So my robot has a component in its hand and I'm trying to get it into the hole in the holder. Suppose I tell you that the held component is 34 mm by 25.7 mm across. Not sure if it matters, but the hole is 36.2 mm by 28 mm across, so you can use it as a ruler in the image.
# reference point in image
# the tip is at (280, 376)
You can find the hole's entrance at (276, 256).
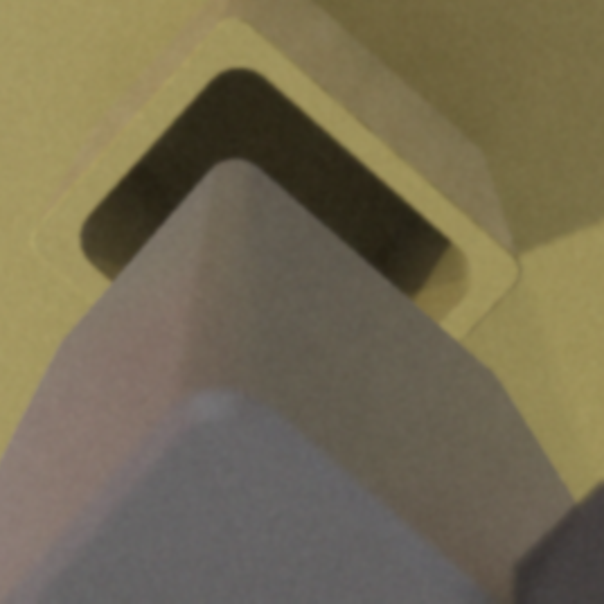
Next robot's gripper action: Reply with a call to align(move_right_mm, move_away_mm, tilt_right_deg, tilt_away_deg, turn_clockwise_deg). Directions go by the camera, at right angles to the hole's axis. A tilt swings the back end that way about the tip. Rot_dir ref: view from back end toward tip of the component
align(-1.5, -1.0, -2, 9, 1)
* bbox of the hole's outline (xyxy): [63, 51, 488, 455]
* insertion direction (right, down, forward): [0.00, -0.16, 0.99]
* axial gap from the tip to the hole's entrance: 32 mm
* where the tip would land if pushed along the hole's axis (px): (289, 267)
